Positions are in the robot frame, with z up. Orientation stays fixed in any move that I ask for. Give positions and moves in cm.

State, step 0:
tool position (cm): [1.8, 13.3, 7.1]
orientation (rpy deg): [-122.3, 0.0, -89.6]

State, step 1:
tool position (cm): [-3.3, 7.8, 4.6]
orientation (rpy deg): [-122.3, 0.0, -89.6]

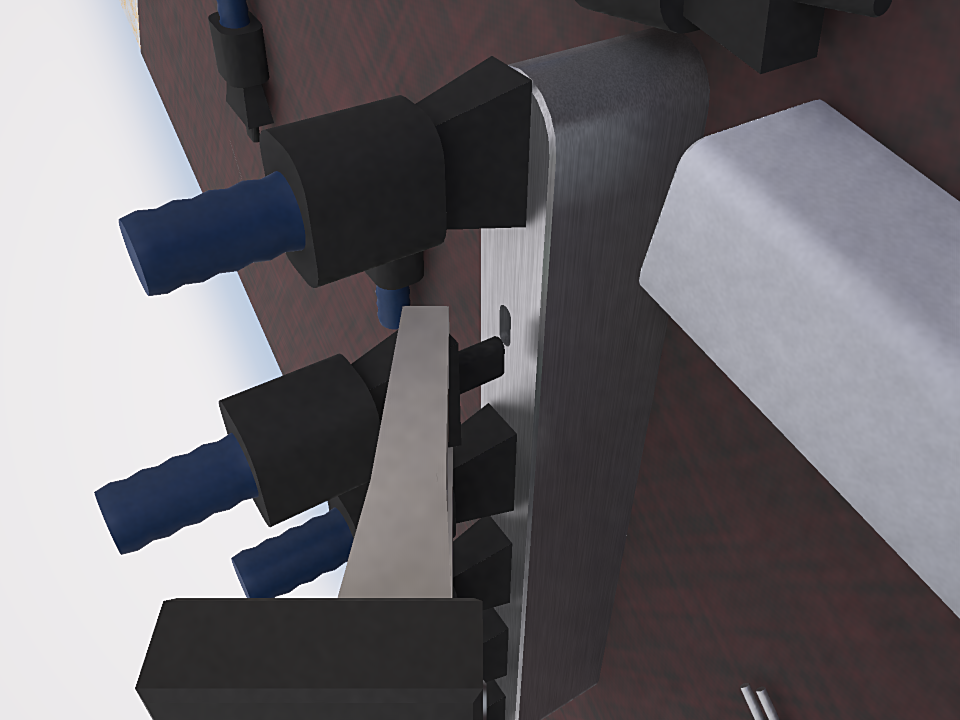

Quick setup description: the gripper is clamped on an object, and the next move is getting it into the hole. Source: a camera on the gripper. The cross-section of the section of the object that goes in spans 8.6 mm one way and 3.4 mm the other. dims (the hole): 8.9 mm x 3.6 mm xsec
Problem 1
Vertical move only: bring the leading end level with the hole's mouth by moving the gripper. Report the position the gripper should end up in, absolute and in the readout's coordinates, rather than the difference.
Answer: [-3.3, 7.8, 4.2]
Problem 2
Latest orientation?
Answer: [-122.3, 0.0, -89.6]
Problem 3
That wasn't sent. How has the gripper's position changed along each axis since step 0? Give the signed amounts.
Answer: [-5.1, -5.5, -2.5]
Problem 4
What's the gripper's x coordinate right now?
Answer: -3.3 cm
